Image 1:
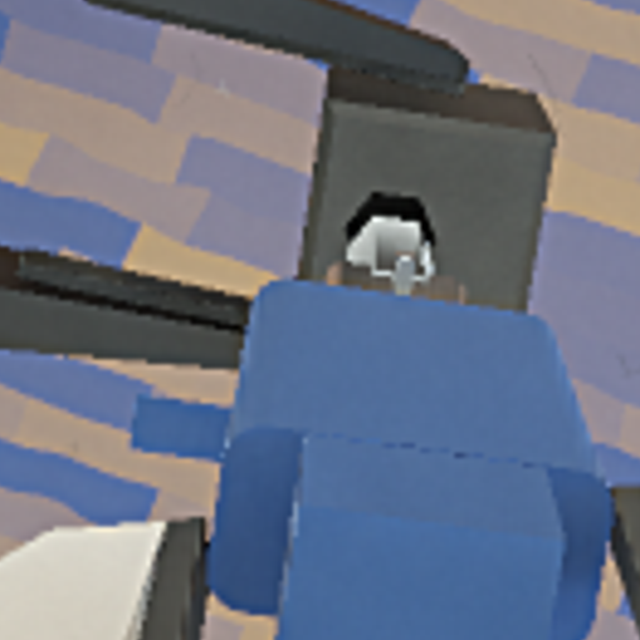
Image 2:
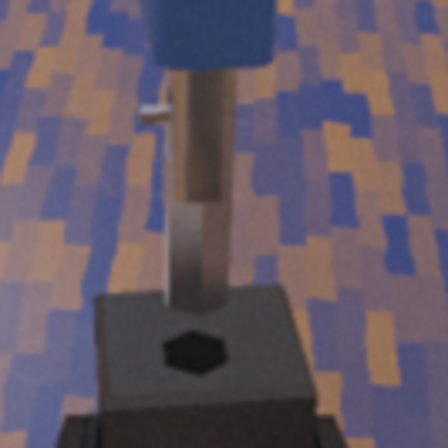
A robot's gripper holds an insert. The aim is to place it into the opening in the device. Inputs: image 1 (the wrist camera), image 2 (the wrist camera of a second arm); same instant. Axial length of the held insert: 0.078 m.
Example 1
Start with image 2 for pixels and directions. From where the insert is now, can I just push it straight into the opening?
Yes. It's lined up and straight, so slide it straight in.

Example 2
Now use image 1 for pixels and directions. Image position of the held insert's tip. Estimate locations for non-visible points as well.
(389, 255)

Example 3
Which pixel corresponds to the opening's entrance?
(390, 235)

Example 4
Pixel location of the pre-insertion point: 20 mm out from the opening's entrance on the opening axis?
(393, 291)

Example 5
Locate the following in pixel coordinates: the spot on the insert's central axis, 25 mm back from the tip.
(395, 333)

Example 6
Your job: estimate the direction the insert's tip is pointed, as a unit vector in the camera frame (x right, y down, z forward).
[-0.03, -0.19, 0.98]

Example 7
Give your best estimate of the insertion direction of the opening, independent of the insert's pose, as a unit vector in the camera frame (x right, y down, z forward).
[-0.03, -0.20, 0.98]

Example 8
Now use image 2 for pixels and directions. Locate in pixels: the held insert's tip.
(195, 297)

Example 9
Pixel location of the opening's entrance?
(195, 352)

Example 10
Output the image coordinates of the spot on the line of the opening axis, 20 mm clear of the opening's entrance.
(199, 214)

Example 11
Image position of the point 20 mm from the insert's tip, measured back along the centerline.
(198, 148)

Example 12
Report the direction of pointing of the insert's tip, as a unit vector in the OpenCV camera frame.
[-0.01, 0.75, 0.67]

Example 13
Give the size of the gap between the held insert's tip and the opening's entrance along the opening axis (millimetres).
8.7 mm

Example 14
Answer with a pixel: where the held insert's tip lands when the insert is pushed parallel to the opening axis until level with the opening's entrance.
(194, 353)

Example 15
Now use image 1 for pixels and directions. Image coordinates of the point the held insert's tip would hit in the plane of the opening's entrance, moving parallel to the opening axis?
(388, 233)
